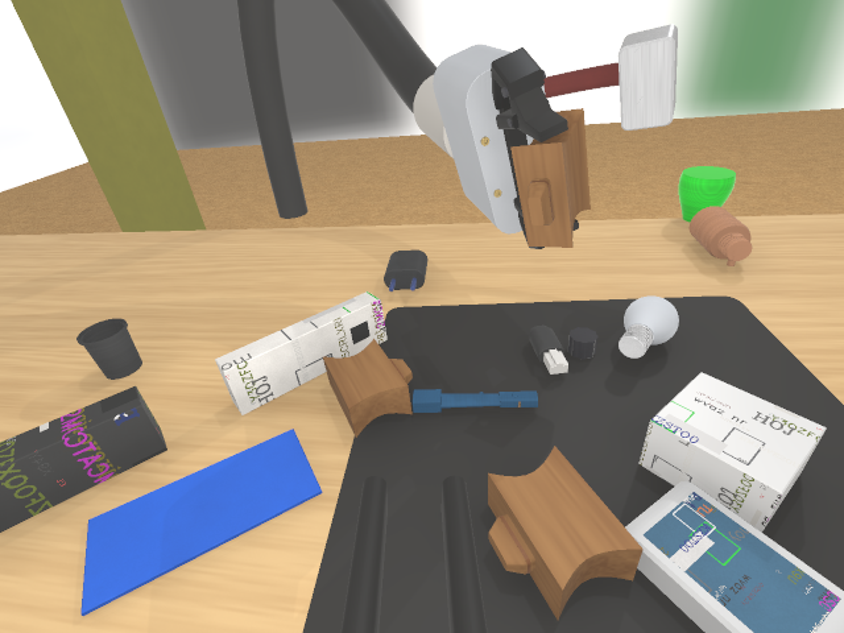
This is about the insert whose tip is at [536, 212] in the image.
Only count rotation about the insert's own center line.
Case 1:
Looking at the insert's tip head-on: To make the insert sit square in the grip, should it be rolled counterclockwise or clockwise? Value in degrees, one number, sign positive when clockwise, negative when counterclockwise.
0
